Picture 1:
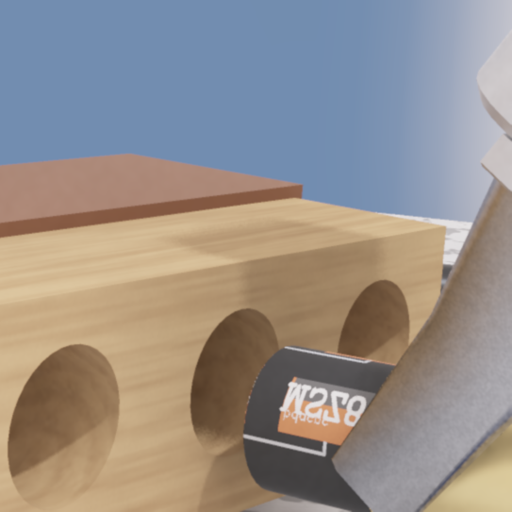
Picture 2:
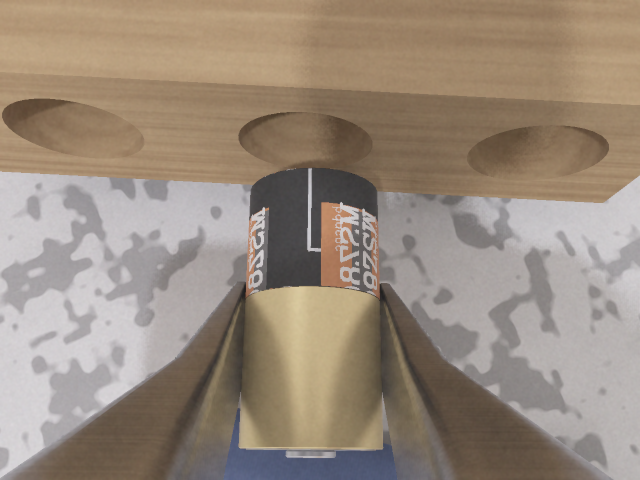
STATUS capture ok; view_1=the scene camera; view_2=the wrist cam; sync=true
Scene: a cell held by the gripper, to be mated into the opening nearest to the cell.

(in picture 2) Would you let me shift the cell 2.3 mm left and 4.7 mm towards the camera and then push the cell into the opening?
Not yet. Tilt the cell's back end 2.4 degrees left and 2.5 degrees away from the camera, pivoting on its tip. Then make that move, and slide it straight in.

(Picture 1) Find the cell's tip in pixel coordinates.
(282, 417)

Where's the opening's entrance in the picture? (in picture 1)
(236, 382)

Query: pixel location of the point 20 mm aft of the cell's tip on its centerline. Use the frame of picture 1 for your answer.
(382, 439)

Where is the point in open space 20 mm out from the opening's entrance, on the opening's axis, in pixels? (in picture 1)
(331, 408)

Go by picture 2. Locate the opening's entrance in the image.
(305, 143)

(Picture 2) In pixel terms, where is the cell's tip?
(313, 193)

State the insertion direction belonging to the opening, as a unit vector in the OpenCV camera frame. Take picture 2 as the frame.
[0.05, -0.96, 0.28]

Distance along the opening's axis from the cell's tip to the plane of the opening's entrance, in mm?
8.8 mm

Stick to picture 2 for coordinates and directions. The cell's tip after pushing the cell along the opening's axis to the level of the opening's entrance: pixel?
(316, 153)

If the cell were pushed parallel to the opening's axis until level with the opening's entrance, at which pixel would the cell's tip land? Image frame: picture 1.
(241, 406)

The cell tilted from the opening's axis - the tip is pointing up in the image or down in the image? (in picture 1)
Down

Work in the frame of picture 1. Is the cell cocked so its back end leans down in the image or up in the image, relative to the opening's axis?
Up
